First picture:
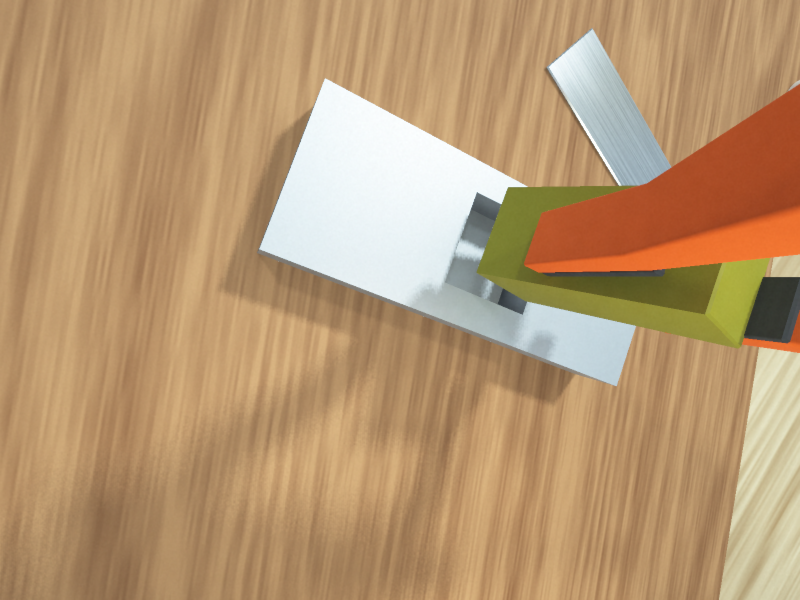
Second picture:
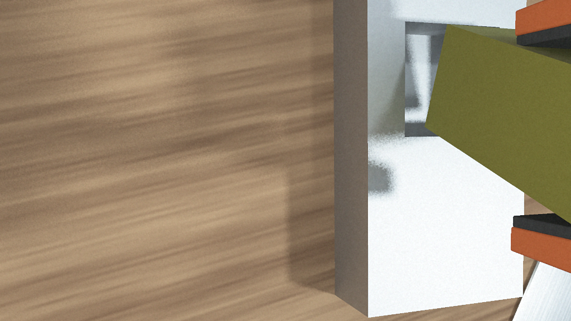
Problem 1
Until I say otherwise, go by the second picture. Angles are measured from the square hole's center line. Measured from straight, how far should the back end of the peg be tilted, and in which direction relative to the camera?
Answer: 3.9°, away from the camera

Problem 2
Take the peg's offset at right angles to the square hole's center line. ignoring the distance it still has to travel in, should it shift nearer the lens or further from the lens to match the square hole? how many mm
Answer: nearer the lens, 1.9 mm

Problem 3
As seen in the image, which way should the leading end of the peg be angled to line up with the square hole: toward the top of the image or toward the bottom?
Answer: bottom
